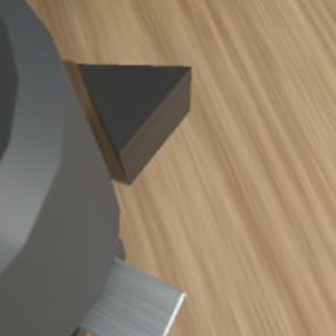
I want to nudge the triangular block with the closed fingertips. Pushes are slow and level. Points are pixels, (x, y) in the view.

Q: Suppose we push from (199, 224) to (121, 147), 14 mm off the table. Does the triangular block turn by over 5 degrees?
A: Yes.
